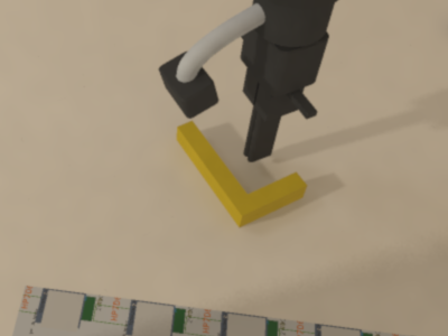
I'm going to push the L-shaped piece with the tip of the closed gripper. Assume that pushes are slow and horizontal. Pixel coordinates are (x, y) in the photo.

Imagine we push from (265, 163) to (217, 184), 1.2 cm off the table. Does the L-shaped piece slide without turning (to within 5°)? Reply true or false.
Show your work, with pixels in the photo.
In the photo, it goes mostly left.
The center of mass is at (233, 179).
The push's line passes through the center of mass.
Pushing left, through the center of mass, slides it with almost no turn.
Answer: true
